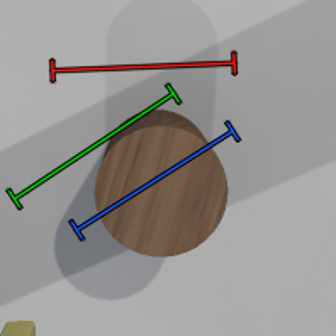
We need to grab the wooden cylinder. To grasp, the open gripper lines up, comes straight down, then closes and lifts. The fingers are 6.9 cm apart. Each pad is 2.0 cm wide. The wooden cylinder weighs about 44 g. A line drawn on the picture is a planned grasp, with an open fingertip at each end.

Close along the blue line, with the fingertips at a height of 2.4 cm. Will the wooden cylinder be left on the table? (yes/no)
no
